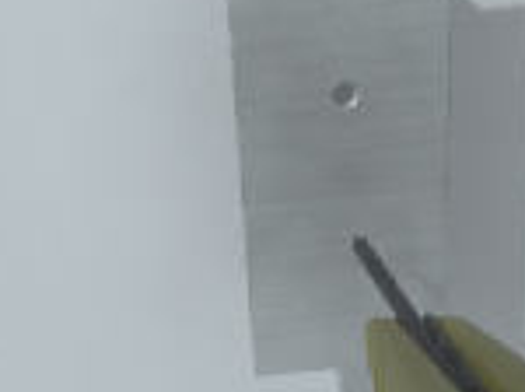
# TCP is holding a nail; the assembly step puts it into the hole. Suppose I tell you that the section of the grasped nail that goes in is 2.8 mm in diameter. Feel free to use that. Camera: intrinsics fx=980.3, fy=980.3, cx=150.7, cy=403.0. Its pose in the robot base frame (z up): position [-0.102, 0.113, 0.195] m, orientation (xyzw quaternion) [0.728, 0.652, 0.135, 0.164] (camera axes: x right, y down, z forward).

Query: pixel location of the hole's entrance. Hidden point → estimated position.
[344, 94]
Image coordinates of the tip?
[354, 237]
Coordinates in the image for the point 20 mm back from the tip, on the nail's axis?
[386, 284]
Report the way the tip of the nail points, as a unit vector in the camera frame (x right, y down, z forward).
[-0.06, -0.50, 0.86]
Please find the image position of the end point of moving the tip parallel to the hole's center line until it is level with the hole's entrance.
[343, 219]
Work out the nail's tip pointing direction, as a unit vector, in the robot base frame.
[-0.11, -0.06, -0.99]
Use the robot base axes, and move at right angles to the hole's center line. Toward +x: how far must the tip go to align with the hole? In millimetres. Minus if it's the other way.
-21.5
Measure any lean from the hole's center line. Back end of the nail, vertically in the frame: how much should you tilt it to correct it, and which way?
6°, up
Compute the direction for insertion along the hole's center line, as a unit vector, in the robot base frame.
[0.00, 0.00, -1.00]
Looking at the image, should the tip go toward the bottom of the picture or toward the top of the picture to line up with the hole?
up
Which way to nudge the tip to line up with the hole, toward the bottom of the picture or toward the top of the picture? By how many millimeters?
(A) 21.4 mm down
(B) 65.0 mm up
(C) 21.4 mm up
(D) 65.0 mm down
C
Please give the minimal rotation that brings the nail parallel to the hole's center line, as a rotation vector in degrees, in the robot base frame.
[4, -6, 0]
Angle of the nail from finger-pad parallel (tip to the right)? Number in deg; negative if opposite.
0
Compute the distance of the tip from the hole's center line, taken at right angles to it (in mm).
21.5
